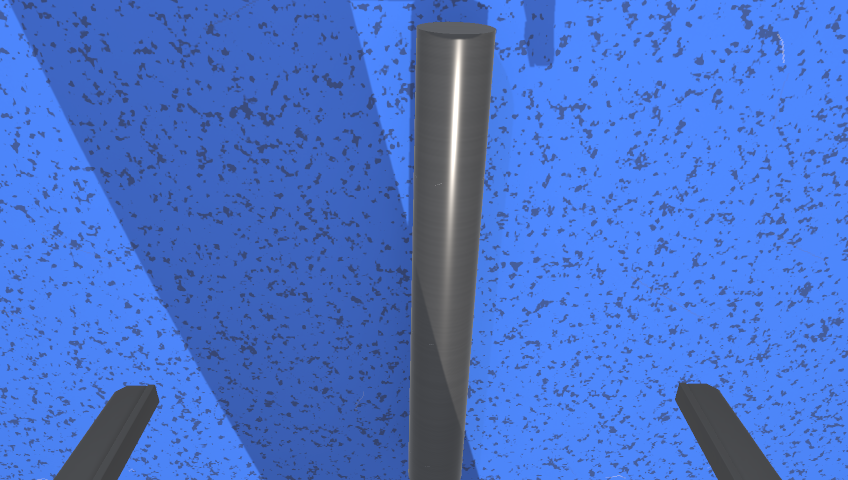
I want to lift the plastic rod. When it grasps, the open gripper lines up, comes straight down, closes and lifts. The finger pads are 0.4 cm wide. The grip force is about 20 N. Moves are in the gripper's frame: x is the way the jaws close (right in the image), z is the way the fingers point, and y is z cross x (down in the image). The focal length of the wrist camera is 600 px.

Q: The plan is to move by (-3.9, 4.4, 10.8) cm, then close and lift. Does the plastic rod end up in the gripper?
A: No.

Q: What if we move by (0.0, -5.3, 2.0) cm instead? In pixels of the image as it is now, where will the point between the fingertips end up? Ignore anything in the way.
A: (417, 76)

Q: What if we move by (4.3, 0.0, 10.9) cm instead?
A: (544, 172)
